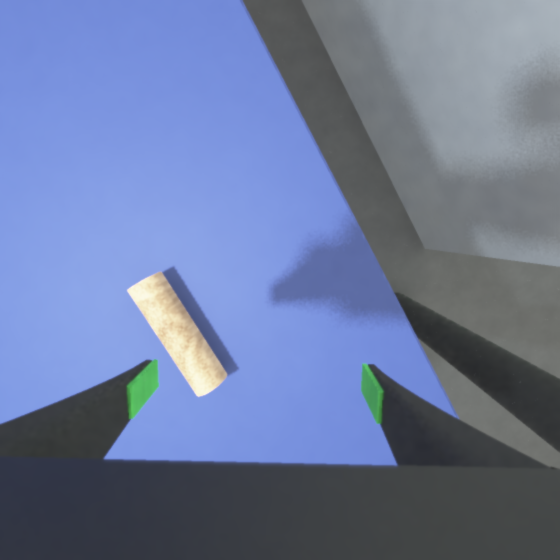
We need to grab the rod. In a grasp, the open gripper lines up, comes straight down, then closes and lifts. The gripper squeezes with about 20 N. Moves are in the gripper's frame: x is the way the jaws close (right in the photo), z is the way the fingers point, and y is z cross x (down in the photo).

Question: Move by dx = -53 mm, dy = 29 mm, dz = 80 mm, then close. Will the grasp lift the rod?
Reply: No

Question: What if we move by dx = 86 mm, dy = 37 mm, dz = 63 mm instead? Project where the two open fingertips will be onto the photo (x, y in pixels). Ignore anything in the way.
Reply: (325, 388) and (467, 391)

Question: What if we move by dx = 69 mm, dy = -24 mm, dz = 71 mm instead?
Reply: (302, 294) and (444, 297)

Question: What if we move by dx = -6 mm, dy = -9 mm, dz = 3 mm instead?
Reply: (148, 352) and (348, 355)

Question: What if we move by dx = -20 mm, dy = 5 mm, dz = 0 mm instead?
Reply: (115, 382) and (316, 386)

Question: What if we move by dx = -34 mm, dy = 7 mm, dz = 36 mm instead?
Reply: (122, 357) and (285, 360)

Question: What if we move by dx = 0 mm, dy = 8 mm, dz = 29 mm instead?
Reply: (179, 364) and (348, 367)

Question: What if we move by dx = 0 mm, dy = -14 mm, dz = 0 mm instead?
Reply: (157, 344) and (362, 348)

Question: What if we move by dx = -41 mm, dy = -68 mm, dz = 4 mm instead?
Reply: (64, 221) and (274, 224)
